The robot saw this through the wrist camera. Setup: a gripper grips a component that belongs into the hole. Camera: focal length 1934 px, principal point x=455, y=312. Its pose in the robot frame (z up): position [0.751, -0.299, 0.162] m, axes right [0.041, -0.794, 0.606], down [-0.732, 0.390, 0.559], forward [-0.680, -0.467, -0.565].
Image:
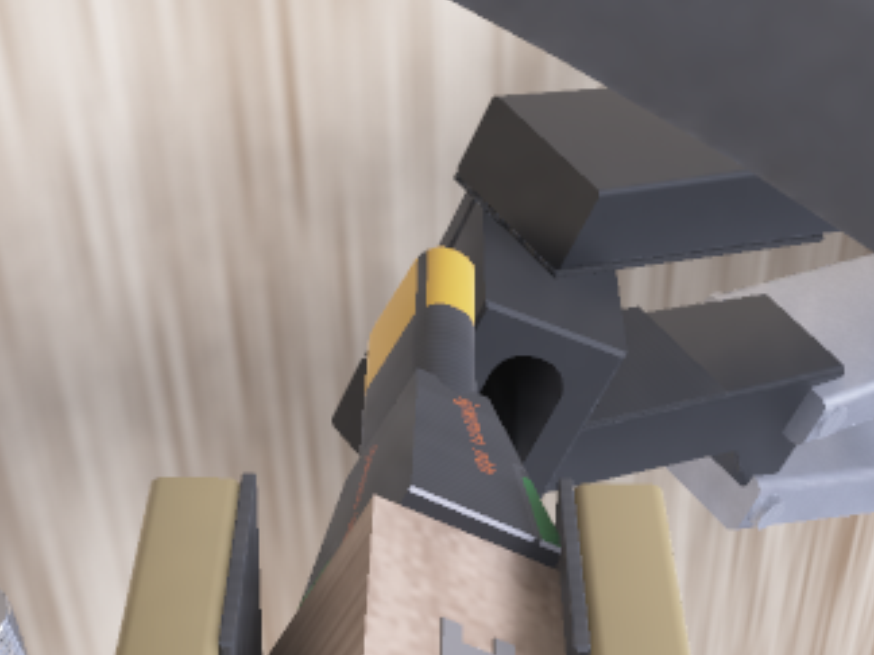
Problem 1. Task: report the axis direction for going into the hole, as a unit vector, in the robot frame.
[-0.18, -0.60, -0.78]
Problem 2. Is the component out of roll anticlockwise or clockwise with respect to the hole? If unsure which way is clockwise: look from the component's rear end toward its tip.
clockwise
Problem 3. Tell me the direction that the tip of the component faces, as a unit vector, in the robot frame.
[-0.15, -0.61, -0.78]
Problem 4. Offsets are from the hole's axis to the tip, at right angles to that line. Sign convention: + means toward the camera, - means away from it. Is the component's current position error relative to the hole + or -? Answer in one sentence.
The error is +.
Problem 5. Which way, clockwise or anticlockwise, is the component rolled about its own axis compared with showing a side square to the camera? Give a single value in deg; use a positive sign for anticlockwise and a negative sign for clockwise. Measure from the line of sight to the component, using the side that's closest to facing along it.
-26
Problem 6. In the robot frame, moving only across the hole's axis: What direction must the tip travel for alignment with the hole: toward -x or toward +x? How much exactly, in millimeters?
11.5 mm -x
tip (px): x=421, y=304
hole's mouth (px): x=506, y=420
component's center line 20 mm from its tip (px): x=415, y=454
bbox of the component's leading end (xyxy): [372, 247, 472, 359]
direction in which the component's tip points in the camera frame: [0.01, -0.56, 0.83]
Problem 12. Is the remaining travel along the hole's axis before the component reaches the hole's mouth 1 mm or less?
yes
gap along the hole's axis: 0.3 mm
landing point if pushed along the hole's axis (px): x=421, y=302
